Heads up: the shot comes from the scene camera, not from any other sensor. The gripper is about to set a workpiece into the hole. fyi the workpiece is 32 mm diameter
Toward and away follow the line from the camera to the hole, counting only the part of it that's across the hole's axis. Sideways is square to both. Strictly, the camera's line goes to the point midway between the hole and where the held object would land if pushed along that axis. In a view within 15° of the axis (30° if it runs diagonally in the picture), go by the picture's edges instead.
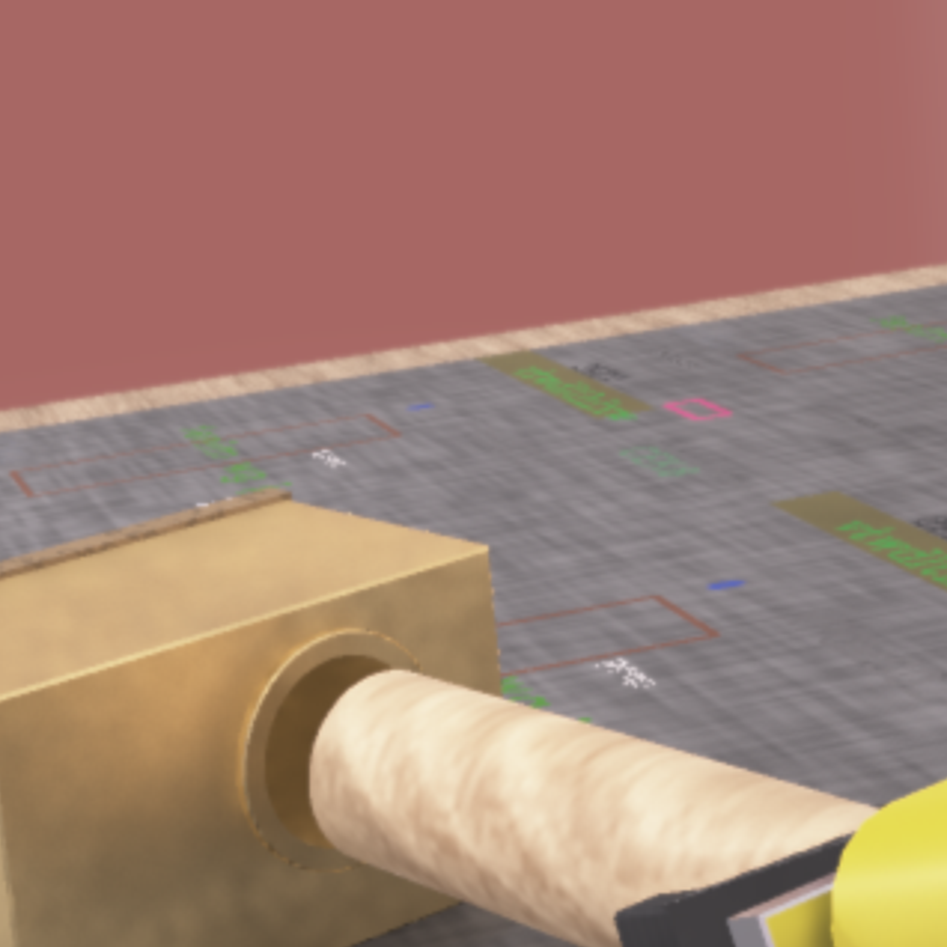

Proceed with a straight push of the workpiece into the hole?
Yes. It's lined up and straight, so guide it straight in.

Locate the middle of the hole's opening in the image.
[344, 751]

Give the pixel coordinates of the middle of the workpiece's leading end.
[386, 765]

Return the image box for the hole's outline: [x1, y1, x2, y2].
[264, 655, 420, 848]

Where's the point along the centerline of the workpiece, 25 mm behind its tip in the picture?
[483, 799]

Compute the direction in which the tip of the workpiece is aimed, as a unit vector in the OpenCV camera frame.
[-0.59, -0.07, 0.81]

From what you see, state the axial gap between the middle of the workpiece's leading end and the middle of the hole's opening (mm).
12.0

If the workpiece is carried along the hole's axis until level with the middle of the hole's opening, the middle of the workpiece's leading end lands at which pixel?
[342, 751]

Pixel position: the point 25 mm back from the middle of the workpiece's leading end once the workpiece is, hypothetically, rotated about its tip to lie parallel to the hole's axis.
[483, 799]

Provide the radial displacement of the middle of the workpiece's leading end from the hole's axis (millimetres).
0.3
